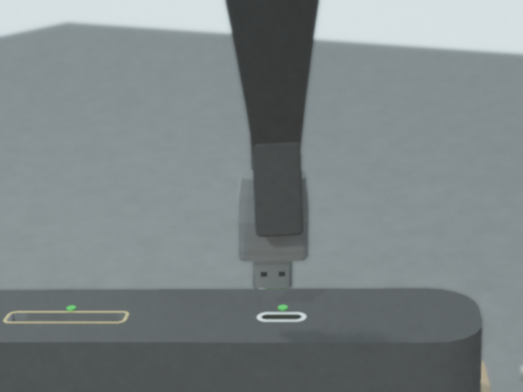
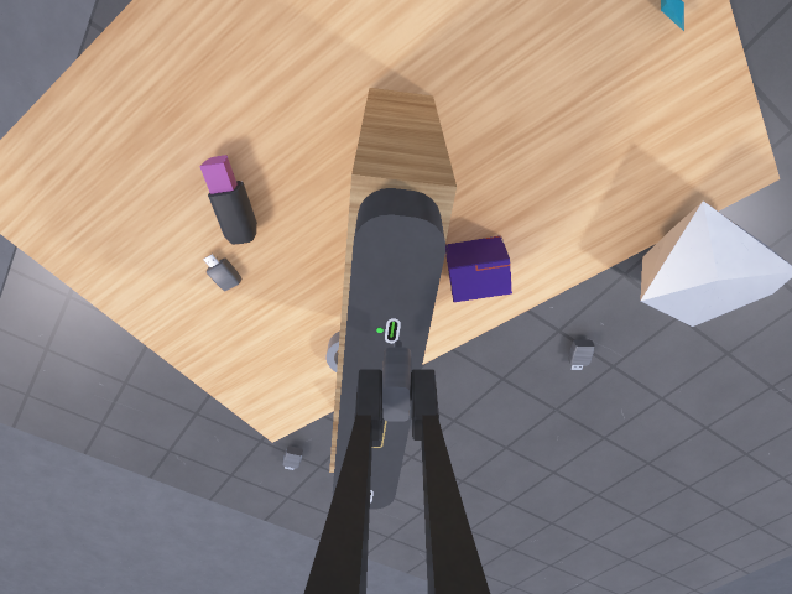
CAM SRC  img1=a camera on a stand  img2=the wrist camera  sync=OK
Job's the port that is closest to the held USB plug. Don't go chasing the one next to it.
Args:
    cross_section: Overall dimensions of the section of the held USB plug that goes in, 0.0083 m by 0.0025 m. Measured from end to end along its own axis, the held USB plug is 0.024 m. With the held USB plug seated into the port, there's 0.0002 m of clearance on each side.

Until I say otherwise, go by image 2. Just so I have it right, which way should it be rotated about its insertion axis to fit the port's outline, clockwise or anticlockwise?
Clockwise
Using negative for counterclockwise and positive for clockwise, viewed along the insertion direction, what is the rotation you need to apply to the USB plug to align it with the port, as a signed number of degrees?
+7°
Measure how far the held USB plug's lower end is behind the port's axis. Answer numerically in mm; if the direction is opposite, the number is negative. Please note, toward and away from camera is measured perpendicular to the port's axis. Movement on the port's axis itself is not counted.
2
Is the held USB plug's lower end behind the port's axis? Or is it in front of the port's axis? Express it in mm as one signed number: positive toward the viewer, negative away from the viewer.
-2
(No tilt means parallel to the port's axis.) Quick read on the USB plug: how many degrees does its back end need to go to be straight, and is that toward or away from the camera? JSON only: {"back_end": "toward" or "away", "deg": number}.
{"back_end": "away", "deg": 2}
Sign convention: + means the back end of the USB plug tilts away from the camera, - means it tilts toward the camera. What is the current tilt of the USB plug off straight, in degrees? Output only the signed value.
-2
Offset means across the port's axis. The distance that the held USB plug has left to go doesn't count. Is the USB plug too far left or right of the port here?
right
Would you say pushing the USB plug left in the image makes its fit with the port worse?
No
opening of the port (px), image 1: [281, 317]
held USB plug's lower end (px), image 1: [272, 287]
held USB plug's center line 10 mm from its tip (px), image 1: [272, 241]
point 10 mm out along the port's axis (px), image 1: [279, 273]
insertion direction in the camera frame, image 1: [0.04, 0.95, 0.31]
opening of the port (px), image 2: [392, 331]
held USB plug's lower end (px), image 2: [398, 350]
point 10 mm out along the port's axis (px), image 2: [392, 351]
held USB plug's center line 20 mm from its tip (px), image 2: [396, 394]
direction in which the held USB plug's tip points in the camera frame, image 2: [0.03, -0.53, 0.85]
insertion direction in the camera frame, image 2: [0.00, -0.57, 0.82]
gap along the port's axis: 8 mm
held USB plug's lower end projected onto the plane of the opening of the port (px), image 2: [398, 335]
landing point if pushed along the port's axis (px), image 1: [273, 321]
